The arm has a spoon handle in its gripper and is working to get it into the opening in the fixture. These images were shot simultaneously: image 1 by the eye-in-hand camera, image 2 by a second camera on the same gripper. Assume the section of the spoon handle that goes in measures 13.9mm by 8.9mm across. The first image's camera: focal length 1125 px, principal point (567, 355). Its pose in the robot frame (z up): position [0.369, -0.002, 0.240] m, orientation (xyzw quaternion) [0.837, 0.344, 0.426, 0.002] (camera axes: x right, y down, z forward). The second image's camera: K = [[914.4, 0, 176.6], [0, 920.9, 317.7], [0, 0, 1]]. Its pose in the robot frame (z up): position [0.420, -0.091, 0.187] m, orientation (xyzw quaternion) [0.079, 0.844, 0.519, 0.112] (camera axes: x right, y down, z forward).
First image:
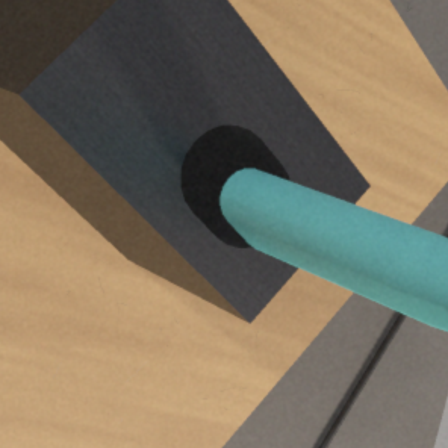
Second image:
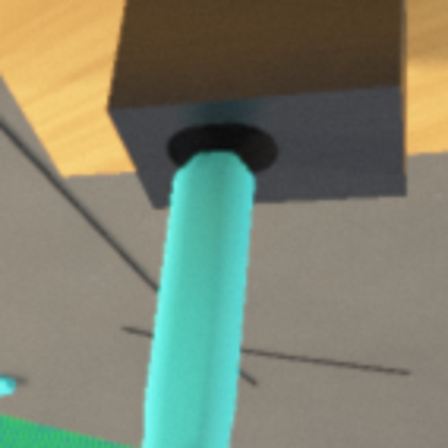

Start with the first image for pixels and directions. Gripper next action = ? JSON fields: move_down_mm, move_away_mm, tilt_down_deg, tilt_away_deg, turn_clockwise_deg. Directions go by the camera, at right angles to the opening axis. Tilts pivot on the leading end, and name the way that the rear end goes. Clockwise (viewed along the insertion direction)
{"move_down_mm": -2.0, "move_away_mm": 0.6, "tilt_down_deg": 0, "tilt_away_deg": 0, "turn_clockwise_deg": 0}
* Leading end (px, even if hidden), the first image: (244, 204)
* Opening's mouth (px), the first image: (238, 188)
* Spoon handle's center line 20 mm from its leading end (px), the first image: (320, 235)
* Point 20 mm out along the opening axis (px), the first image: (313, 216)
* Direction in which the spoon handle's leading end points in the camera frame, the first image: [-0.71, -0.30, 0.64]
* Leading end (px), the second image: (216, 162)
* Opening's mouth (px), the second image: (221, 151)
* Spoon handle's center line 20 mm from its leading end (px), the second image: (205, 261)
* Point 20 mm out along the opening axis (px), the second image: (211, 247)
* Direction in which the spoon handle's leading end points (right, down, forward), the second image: [0.11, -0.89, 0.44]
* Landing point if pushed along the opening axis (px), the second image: (218, 144)
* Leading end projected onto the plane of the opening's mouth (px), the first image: (230, 199)
